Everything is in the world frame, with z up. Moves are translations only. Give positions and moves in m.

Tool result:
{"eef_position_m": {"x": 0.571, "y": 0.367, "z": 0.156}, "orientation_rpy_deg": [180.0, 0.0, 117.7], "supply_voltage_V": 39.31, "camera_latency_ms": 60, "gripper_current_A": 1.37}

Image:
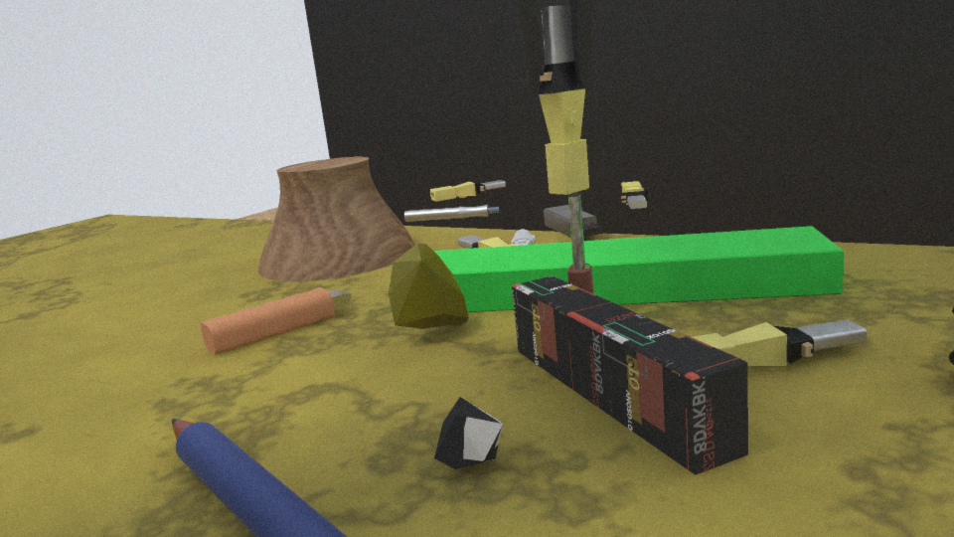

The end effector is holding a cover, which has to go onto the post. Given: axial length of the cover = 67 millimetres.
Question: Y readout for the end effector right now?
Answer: 0.367
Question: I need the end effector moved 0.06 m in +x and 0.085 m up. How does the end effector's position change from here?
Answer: {"x": 0.060, "y": 0.000, "z": 0.085}
